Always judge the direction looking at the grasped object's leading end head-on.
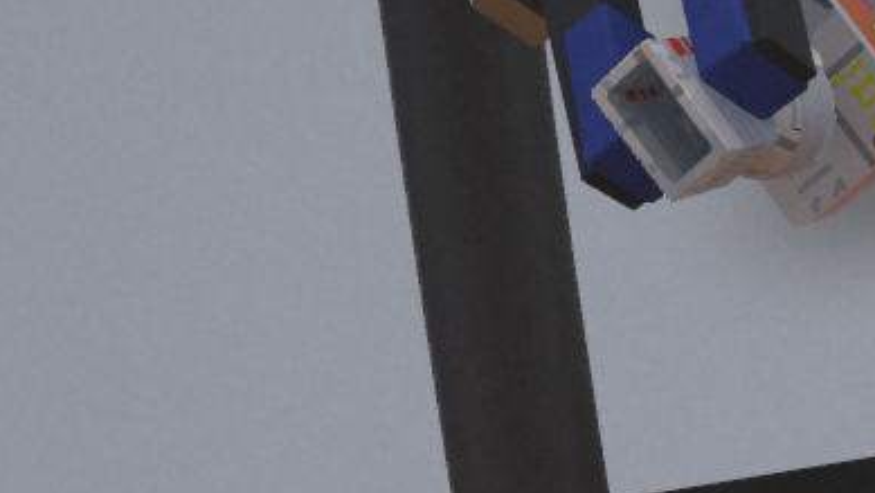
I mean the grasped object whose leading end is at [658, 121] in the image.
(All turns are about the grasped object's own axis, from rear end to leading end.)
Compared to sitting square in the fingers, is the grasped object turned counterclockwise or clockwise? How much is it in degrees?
Counterclockwise, 5°

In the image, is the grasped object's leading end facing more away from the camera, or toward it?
Toward

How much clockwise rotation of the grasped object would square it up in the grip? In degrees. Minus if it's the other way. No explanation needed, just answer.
5
